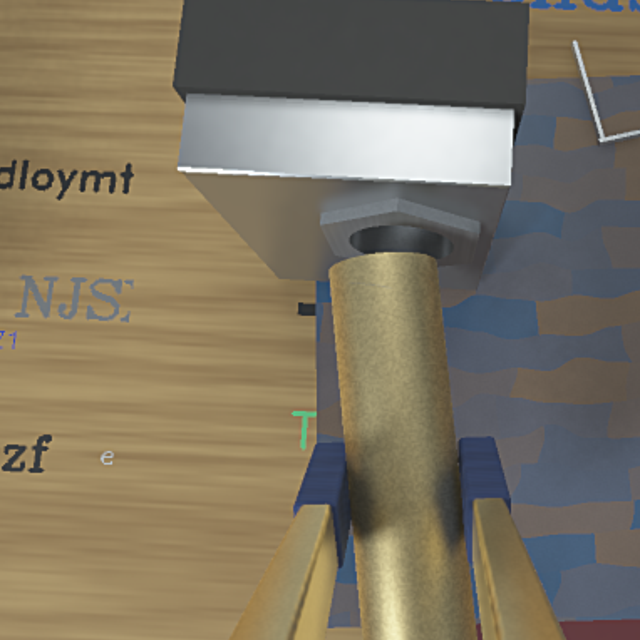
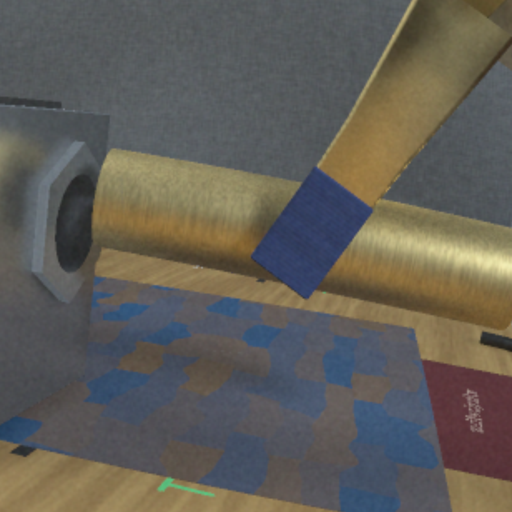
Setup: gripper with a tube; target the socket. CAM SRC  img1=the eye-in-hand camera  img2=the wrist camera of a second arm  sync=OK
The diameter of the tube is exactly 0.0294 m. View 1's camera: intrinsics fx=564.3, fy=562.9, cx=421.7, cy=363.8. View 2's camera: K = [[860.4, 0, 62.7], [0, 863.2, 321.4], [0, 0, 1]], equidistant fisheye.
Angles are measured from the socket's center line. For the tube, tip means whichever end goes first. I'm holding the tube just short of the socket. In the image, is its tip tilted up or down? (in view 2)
Up
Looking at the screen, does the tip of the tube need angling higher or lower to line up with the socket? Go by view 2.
Lower
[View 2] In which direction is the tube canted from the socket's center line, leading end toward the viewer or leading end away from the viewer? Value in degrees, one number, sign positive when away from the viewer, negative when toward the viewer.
-10
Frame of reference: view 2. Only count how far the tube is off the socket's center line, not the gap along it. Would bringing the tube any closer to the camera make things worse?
Yes
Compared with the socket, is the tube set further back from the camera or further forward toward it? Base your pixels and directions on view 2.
Further forward
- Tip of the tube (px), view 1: (383, 268)
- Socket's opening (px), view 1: (401, 245)
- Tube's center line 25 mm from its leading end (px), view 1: (392, 358)
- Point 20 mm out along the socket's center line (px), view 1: (397, 312)
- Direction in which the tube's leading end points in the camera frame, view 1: [-0.10, -0.99, 0.08]
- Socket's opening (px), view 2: (77, 223)
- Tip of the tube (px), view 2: (105, 197)
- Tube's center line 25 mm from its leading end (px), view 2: (188, 212)
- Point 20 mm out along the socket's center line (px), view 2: (138, 233)
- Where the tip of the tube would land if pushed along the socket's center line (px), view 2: (74, 193)
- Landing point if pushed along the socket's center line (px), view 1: (385, 232)
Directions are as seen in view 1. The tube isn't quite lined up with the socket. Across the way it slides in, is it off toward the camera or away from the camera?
toward
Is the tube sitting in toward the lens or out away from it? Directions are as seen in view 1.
in
